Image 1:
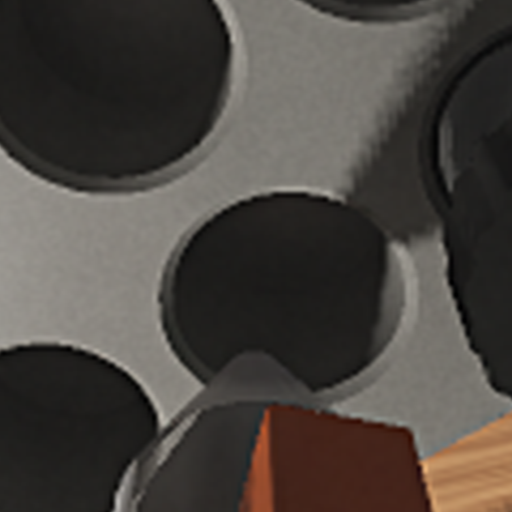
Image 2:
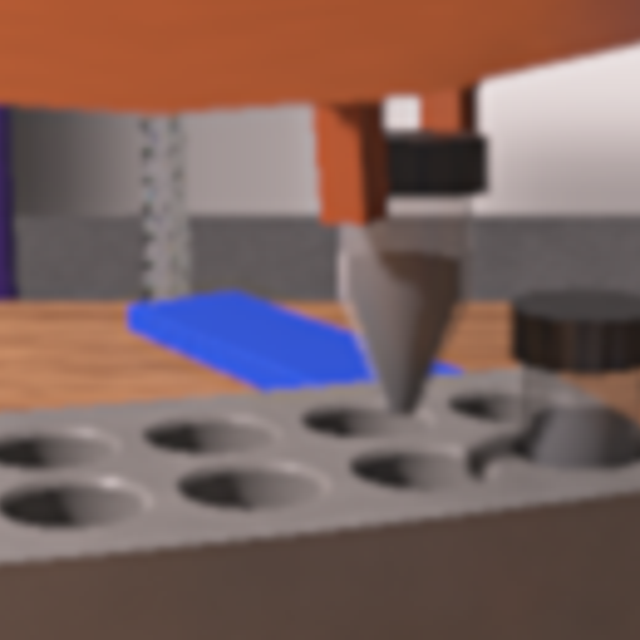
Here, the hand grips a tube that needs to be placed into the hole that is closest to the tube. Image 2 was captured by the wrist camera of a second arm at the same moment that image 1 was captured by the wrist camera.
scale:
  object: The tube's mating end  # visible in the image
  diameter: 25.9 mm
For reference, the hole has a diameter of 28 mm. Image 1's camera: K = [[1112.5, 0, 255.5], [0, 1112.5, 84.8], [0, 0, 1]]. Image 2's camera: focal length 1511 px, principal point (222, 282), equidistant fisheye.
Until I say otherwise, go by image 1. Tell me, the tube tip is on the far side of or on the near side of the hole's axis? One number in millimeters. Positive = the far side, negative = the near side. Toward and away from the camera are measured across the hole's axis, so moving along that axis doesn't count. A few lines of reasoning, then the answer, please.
Image 1: tip at (253, 377), hole at (288, 303)
Image 2: tip at (401, 411), hole at (423, 466)
Let g be the gap along the axis, d the offset away from image 1's camera, and s the offset to the right in image 1
s ≈ -4.4 mm
In image 1 it looks 7.7 mm out along the axis: 0.53 g + 0.85 d + 0.03 s = 7.7
In image 2 it looks 11.0 mm out along the axis: 0.95 g - 0.31 d - 0.06 s = 11.0
Solving: g = 11.9 mm, d = 1.8 mm
Answer: +1.8

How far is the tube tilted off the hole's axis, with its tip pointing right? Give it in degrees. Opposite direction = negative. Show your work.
Tip at (253, 377)
10 mm back along its center line: (255, 433)
If it were straight, that would be at (253, 436)
The difference has a component of 1.6 px right
At about 9.93 px/mm, that's 1.6 / 9.93 = 0.2 mm
Its tail end leans asin(0.2 / 10) = 1° that way, so its tip points left
Answer: -1

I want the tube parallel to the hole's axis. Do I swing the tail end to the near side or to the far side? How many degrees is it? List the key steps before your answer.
Tip at (253, 377)
10 mm back along its center line: (255, 433)
If it were straight, that would be at (253, 436)
The difference has a component of 3.1 px to the near side
At about 8.2 px/mm, that's 3.1 / 8.2 = 0.4 mm
Its tail end leans asin(0.4 / 10) = 2° that way, so its tip points to the far side
Answer: 2 degrees to the far side
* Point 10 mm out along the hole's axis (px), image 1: (292, 352)
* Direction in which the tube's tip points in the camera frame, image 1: [-0.02, -0.32, 0.95]
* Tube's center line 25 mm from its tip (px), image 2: (405, 290)
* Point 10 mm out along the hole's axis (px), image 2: (424, 419)
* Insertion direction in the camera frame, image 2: [0.02, 0.98, 0.20]
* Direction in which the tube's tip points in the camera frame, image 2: [-0.01, 0.99, 0.17]
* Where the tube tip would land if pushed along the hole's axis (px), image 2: (401, 467)
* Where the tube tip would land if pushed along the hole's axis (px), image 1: (252, 317)
